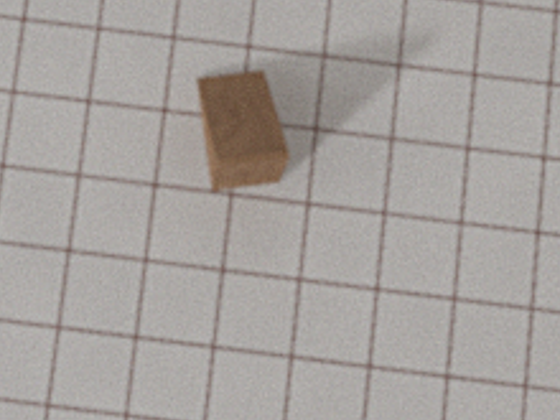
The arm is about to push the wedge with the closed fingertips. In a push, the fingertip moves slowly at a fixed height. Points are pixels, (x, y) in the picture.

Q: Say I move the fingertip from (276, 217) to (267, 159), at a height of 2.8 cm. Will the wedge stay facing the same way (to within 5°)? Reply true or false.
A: false
